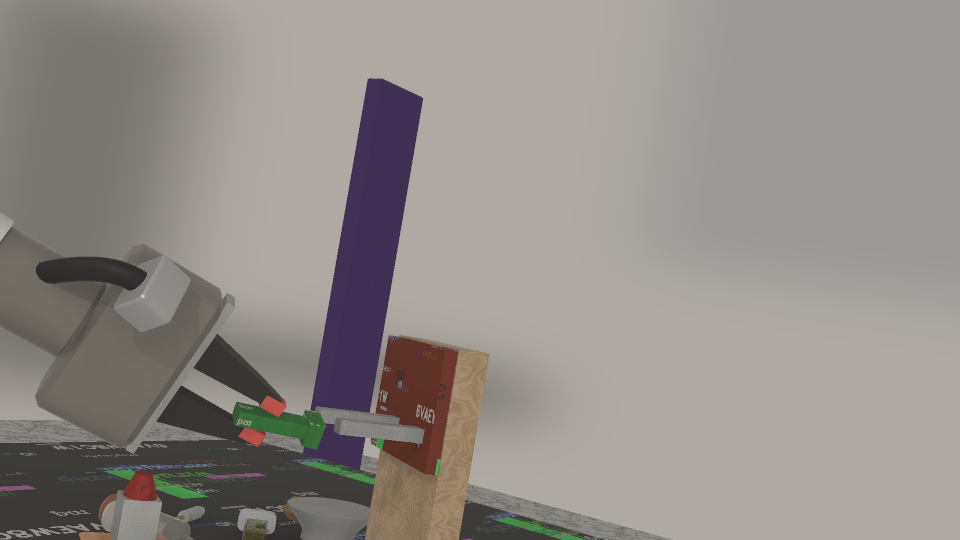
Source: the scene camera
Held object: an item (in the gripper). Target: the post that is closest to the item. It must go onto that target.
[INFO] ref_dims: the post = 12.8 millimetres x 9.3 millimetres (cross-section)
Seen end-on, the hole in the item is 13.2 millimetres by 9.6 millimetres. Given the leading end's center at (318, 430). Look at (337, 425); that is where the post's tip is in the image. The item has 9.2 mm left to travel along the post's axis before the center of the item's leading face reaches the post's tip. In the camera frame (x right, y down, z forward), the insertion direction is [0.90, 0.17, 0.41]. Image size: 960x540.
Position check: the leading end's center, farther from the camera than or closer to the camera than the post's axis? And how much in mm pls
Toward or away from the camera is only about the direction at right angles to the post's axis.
Farther, 9.9 mm

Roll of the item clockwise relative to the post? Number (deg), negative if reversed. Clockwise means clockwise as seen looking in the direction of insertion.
18

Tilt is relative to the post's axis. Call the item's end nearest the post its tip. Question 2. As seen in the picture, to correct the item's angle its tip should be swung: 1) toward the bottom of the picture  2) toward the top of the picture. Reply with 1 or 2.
2
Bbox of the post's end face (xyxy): [333, 417, 341, 434]
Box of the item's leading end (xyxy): [311, 412, 325, 450]
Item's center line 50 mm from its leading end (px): (244, 415)
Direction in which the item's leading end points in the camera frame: [0.88, 0.26, 0.40]
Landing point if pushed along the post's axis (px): (332, 432)
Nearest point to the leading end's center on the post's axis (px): (324, 424)
